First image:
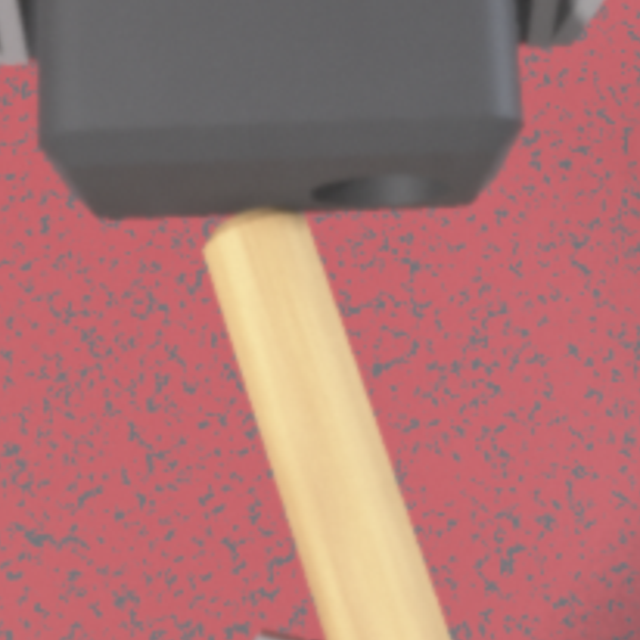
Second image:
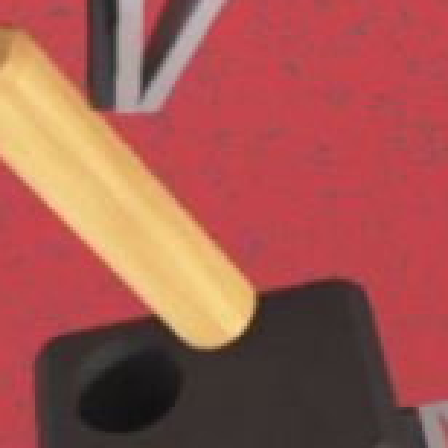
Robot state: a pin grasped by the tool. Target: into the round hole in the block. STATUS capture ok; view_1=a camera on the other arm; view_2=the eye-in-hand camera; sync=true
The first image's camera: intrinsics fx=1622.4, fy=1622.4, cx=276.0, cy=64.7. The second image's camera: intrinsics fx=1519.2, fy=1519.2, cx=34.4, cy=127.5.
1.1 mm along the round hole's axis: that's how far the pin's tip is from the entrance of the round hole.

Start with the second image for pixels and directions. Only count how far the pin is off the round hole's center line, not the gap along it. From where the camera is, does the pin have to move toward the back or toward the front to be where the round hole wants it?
front

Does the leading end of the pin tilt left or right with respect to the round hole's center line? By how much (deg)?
Right, 16.8 deg

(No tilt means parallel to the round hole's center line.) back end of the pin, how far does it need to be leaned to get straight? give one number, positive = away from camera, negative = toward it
+3.1°

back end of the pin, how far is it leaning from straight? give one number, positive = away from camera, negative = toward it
-3.1°
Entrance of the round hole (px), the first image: [380, 191]
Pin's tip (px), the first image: [250, 223]
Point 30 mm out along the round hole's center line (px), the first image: [402, 615]
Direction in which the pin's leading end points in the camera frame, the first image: [-0.31, -0.88, 0.36]
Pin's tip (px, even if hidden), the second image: [219, 314]
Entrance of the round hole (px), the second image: [126, 384]
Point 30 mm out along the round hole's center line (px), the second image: [42, 168]
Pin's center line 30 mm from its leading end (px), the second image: [60, 146]
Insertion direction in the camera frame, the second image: [0.27, 0.70, 0.66]
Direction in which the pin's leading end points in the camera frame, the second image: [0.52, 0.54, 0.66]
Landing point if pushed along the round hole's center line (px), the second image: [221, 320]
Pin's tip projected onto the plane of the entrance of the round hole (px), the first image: [250, 209]
